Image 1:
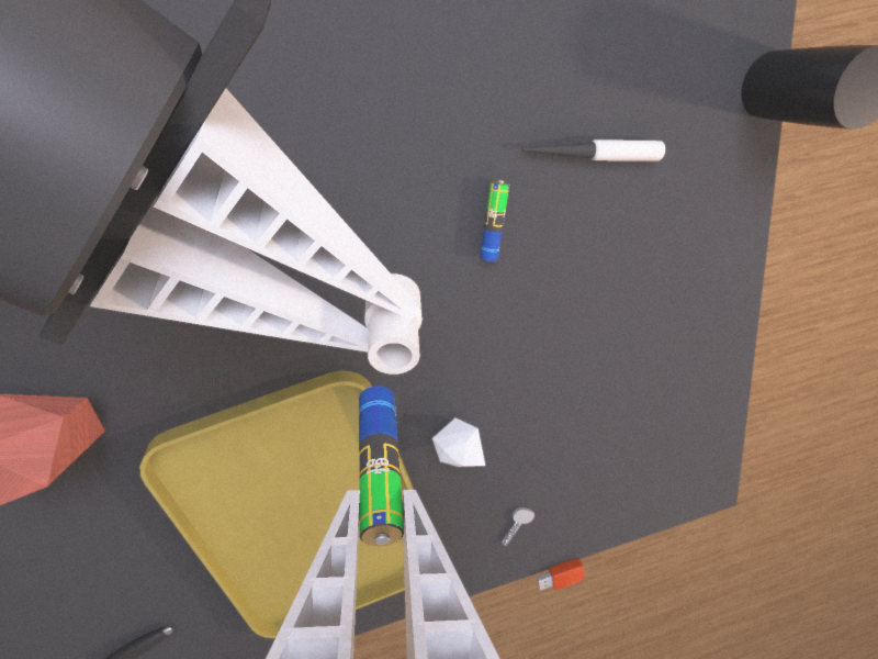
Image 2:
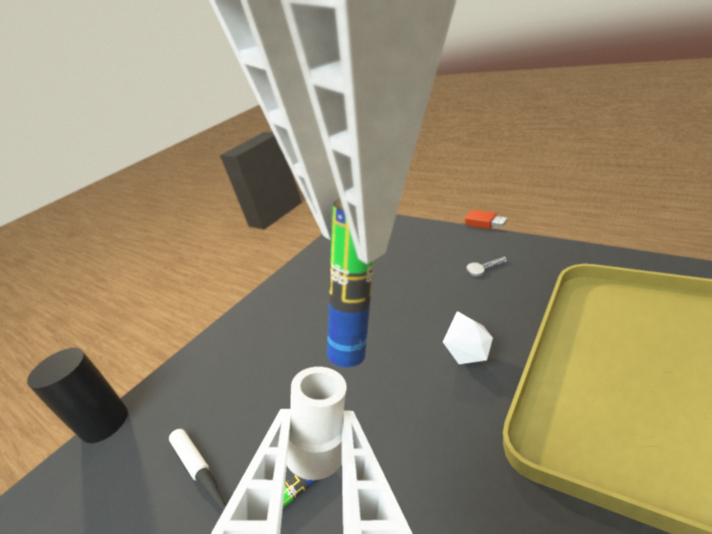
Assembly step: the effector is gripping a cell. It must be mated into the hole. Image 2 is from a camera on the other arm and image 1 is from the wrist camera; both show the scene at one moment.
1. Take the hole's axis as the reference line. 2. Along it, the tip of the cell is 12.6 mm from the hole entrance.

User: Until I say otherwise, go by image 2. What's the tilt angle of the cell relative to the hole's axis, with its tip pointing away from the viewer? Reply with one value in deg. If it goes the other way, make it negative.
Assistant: -1
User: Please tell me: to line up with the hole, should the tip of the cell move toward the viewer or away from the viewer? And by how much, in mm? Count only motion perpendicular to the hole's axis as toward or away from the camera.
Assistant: Away, 1 mm
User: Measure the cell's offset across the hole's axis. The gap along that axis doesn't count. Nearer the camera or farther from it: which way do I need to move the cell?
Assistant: Farther from it.
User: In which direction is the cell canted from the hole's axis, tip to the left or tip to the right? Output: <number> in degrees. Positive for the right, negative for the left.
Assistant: 2
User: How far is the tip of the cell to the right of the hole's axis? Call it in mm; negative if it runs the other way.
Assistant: 7
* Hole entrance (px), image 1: (394, 356)
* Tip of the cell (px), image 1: (376, 397)
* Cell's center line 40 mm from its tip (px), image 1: (381, 520)
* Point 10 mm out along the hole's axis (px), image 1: (394, 379)
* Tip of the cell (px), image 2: (346, 355)
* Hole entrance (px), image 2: (319, 385)
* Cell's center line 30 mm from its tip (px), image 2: (352, 258)
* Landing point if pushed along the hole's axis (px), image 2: (342, 389)
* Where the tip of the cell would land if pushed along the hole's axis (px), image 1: (377, 366)
